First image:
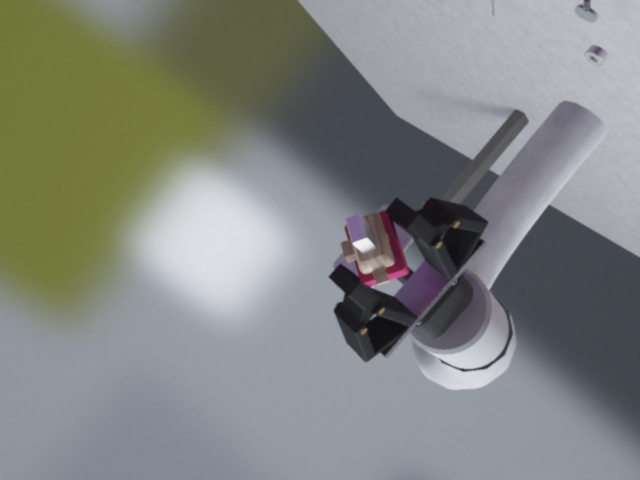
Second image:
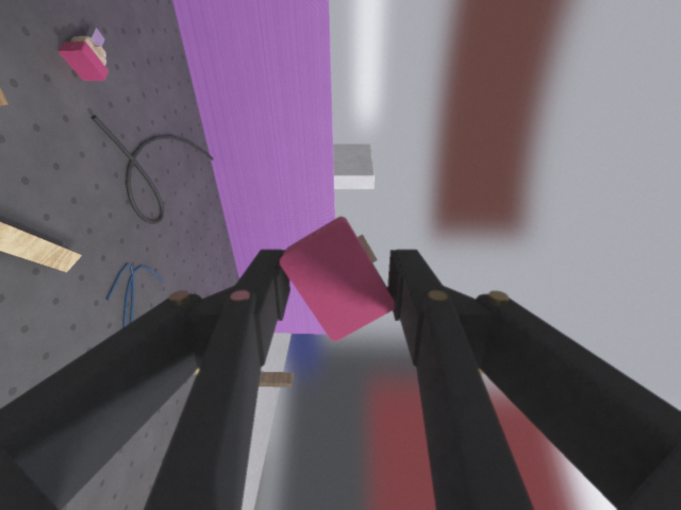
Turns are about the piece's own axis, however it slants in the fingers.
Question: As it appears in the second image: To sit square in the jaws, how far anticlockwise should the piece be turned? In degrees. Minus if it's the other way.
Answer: -31
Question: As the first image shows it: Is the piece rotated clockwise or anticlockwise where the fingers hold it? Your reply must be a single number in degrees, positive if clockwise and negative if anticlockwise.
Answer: 31
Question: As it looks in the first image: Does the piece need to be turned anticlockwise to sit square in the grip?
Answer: Yes
